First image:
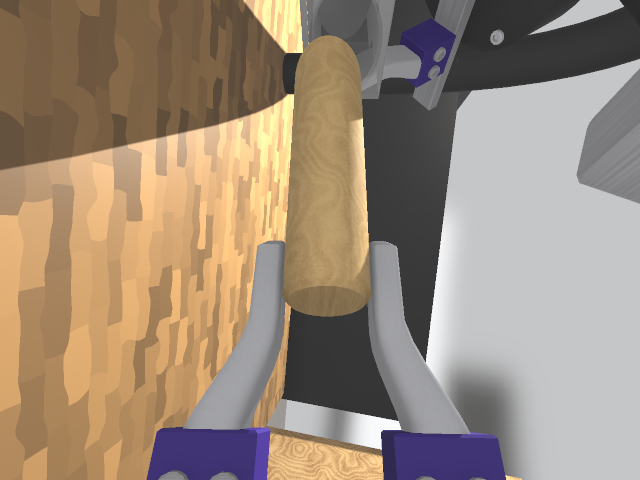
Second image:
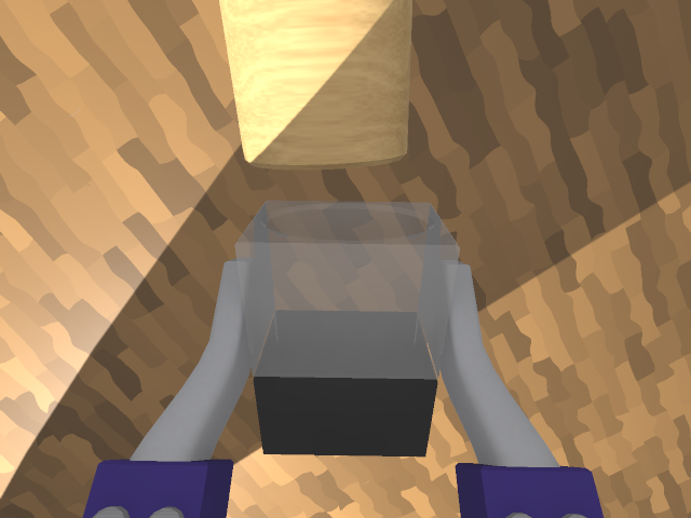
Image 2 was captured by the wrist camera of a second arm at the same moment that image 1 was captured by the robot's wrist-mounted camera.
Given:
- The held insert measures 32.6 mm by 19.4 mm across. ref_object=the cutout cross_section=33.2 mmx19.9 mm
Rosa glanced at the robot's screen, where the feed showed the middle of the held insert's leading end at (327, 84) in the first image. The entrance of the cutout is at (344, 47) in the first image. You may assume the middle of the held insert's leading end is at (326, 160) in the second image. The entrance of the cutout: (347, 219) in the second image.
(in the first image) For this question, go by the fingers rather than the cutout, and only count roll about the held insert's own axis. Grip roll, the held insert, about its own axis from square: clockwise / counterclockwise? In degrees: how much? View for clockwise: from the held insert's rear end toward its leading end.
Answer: 0 deg

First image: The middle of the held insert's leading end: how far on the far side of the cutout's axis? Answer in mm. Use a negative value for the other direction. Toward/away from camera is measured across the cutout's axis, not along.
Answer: 4.3

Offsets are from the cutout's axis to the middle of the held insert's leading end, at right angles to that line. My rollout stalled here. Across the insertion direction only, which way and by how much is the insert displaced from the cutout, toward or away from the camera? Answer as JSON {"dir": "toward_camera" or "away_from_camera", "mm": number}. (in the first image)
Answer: {"dir": "away_from_camera", "mm": 4.3}

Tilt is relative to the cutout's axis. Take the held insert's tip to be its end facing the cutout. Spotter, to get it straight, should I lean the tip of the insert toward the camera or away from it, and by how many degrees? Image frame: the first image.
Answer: Away from the camera, 3°

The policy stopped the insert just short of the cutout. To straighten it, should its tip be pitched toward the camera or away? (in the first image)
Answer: Its tip should be pitched away from the camera.

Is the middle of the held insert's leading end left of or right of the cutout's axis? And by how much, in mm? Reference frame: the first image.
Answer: left, 5.2 mm

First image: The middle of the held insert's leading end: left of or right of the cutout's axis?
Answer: left
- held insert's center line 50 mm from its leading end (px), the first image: (326, 238)
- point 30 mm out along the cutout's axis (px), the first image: (346, 121)
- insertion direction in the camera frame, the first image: [0.02, -0.90, 0.44]
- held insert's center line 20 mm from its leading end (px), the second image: (319, 46)
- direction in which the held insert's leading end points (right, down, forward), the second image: [0.04, 0.90, 0.44]
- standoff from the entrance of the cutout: 10.7 mm
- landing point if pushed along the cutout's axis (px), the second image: (326, 211)
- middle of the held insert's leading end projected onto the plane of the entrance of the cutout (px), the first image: (328, 61)
